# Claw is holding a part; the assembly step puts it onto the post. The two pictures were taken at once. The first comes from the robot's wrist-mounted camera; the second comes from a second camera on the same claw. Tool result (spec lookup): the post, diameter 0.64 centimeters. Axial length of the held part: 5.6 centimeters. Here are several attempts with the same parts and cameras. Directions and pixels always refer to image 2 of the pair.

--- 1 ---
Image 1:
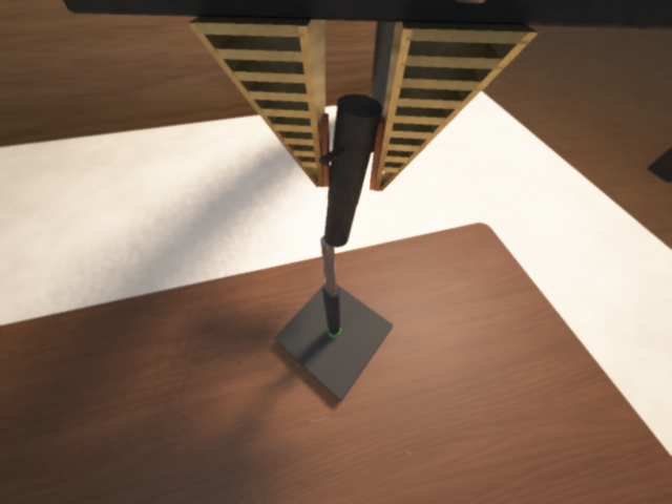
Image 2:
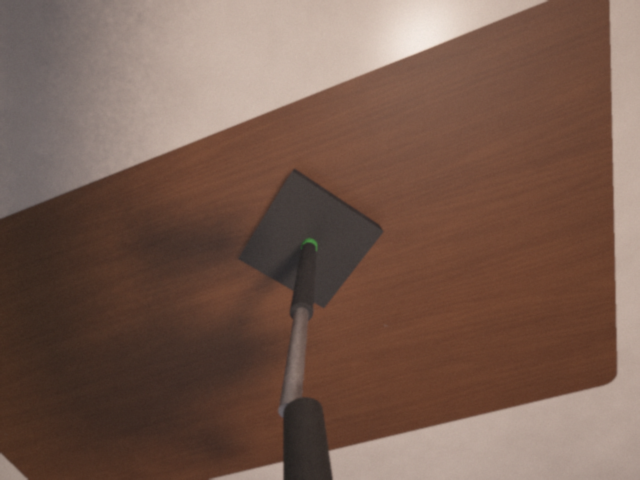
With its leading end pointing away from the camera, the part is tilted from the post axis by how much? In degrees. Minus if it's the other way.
+1.0

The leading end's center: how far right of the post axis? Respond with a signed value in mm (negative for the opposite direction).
+4

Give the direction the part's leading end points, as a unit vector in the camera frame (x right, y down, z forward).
[-0.12, -0.34, 0.93]

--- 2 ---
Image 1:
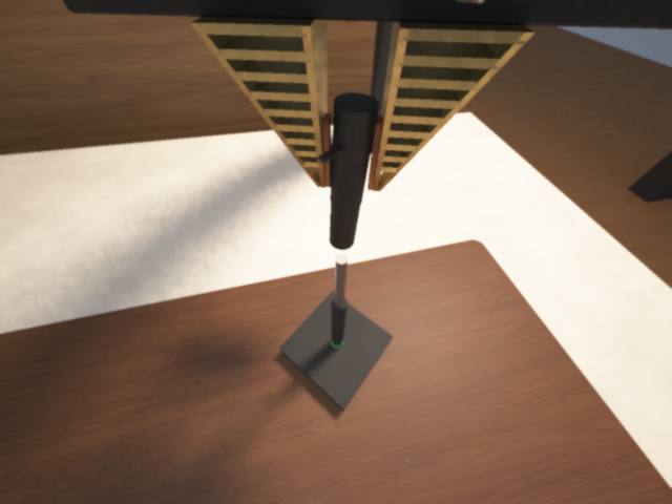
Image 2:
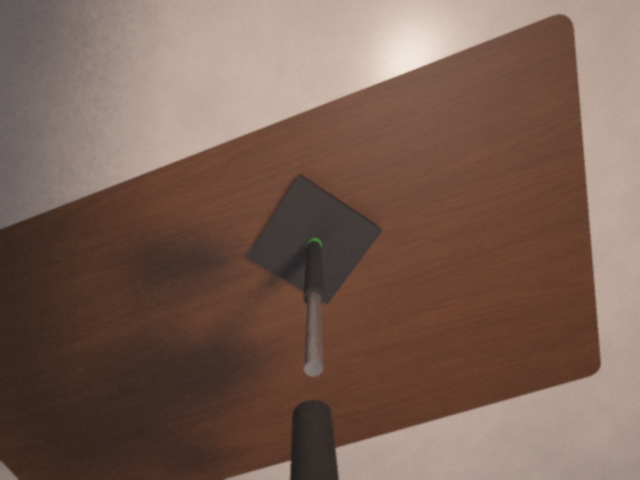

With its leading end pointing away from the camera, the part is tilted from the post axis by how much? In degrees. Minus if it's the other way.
+0.2

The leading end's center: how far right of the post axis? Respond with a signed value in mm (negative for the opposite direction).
0

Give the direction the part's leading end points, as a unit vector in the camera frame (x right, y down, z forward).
[-0.05, -0.30, 0.95]

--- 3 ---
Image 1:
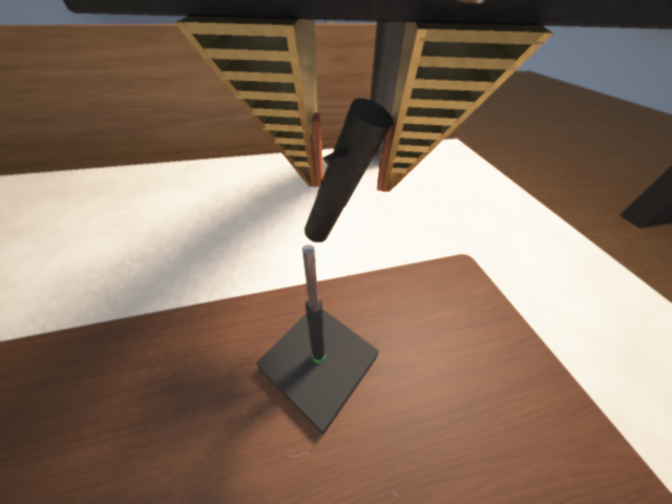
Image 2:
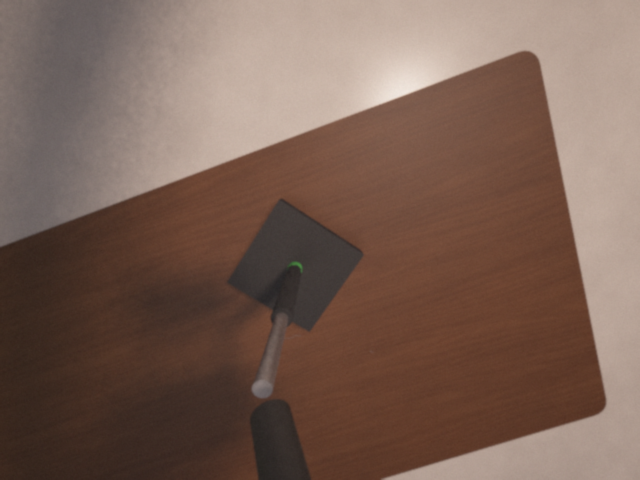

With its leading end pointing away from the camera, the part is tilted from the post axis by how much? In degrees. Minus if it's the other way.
-5.3

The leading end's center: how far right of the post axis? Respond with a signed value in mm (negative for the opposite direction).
+4

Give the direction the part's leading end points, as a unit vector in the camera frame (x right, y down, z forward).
[-0.34, -0.34, 0.88]

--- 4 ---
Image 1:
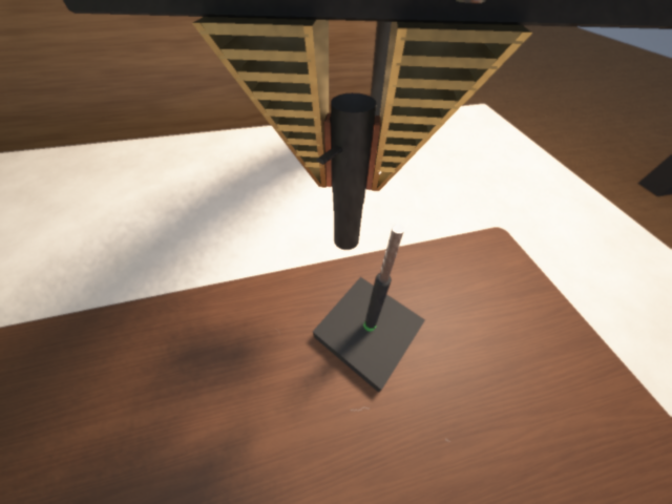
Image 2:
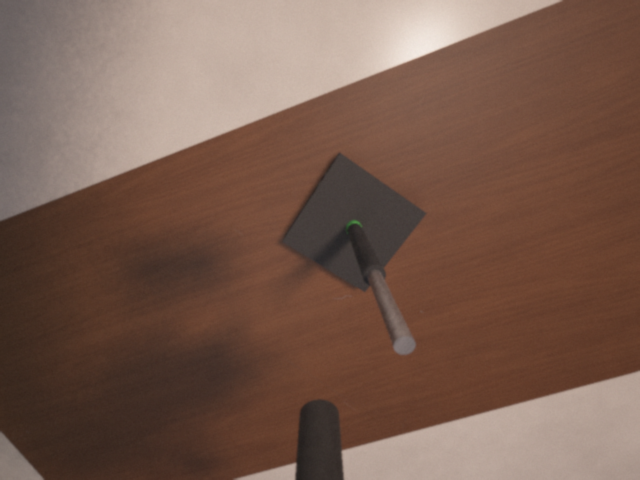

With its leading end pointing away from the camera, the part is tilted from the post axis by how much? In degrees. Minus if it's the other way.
0.0

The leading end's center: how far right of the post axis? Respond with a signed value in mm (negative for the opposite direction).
-28

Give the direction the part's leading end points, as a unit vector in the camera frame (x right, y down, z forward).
[0.00, -0.30, 0.95]

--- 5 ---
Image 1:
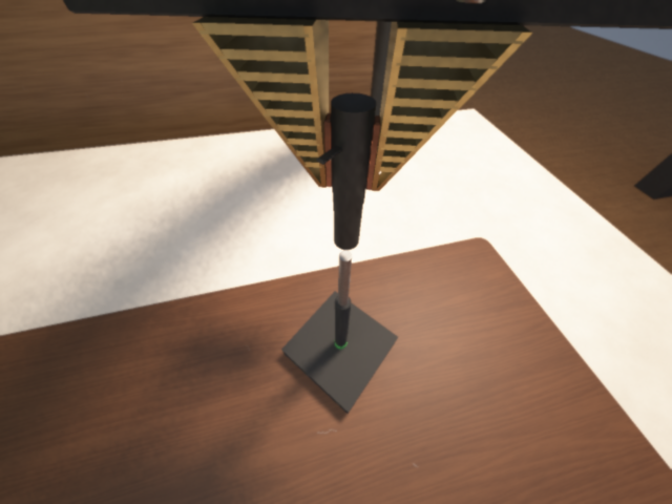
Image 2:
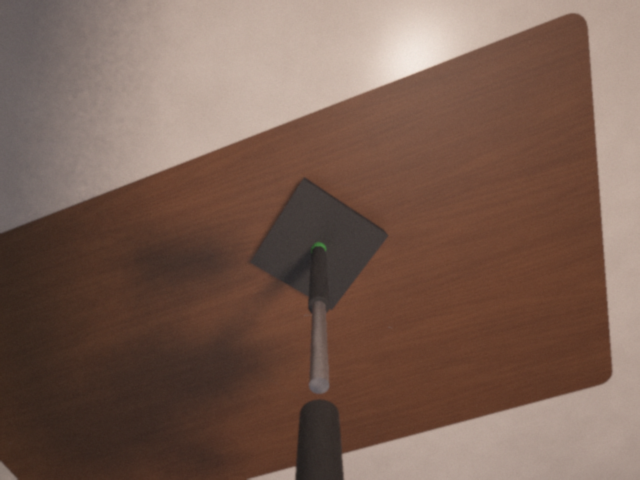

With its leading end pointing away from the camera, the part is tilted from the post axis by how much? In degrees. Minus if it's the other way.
-0.1

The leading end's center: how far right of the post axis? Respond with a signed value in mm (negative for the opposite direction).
0

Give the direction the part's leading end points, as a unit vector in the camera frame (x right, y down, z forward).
[0.00, -0.30, 0.95]
